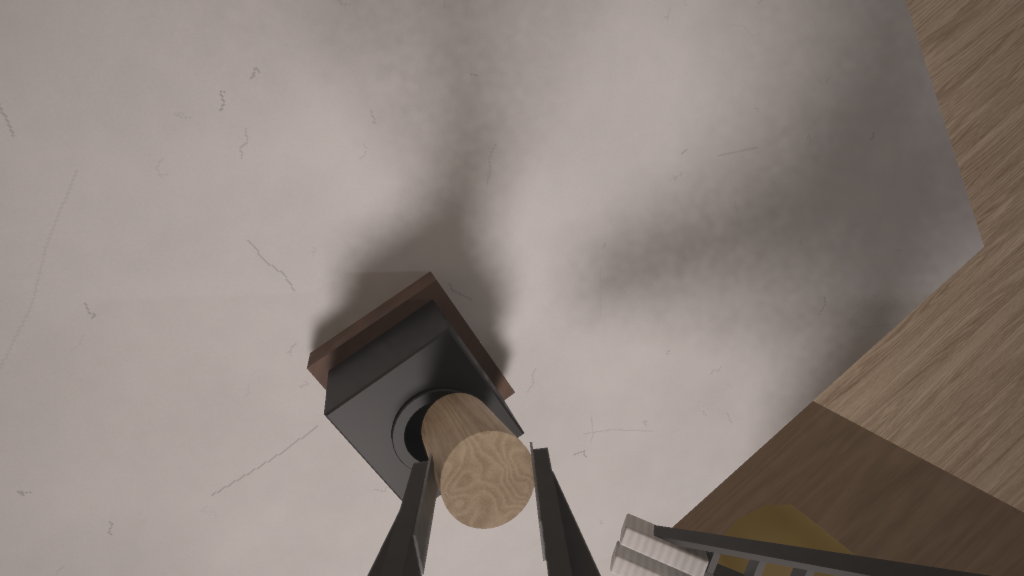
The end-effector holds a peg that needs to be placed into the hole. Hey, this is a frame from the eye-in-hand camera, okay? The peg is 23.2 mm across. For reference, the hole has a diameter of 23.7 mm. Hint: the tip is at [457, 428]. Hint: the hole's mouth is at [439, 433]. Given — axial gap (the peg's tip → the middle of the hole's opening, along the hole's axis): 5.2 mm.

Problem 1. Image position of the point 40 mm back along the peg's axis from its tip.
[482, 468]
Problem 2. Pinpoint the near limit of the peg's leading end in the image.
[445, 395]
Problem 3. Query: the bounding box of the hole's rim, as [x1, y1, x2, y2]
[403, 400, 474, 464]
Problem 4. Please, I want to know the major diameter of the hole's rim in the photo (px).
73 px
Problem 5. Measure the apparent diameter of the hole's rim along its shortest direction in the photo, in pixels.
62 px
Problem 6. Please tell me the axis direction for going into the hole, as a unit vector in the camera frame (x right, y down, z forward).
[-0.29, -0.23, 0.93]
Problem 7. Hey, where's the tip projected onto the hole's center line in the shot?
[442, 441]
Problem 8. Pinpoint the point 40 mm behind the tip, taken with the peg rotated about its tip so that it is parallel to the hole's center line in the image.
[487, 504]
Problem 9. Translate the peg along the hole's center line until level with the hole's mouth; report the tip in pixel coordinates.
[454, 421]
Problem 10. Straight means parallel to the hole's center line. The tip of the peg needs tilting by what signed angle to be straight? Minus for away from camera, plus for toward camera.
+14°
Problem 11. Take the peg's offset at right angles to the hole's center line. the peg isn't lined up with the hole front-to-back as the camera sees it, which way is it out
forward, toward the camera
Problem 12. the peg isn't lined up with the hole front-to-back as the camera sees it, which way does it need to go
back, away from the camera
